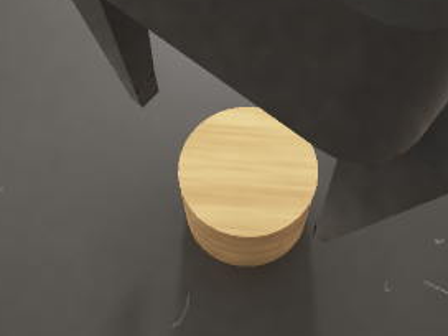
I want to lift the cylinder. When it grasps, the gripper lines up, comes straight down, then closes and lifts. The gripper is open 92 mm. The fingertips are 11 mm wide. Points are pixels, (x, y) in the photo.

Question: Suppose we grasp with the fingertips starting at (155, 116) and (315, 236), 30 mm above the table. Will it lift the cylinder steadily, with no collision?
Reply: Yes.
